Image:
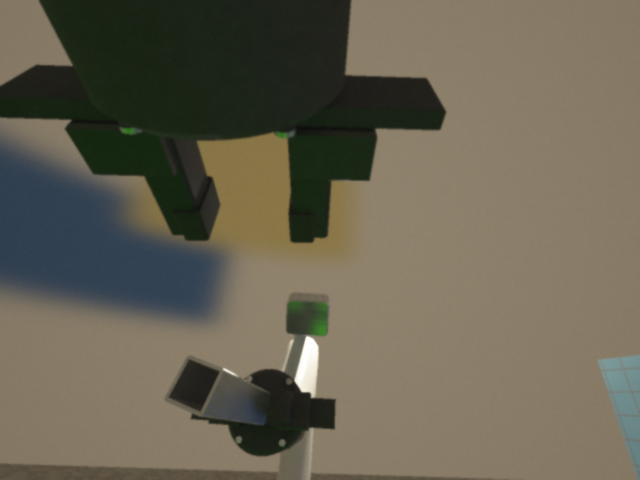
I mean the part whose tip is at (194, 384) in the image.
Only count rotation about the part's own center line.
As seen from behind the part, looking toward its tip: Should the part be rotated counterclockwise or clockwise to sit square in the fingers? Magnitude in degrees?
clockwise, 16 deg
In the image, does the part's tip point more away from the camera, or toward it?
toward
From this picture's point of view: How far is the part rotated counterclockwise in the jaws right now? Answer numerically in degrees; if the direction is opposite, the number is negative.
-16
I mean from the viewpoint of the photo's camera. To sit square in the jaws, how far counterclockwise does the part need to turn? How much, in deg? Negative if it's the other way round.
+16
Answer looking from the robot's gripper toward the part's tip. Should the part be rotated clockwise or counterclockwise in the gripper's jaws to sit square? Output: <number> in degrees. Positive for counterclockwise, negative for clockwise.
-16
